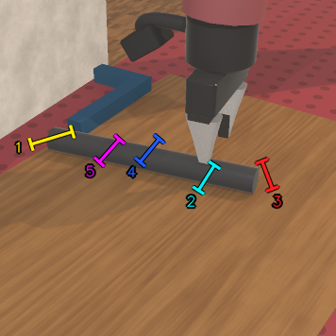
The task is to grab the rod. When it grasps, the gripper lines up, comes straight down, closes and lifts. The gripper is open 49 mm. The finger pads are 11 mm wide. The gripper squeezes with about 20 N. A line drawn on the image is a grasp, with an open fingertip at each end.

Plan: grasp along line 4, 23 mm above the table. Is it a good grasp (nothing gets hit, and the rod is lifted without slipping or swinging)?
No.
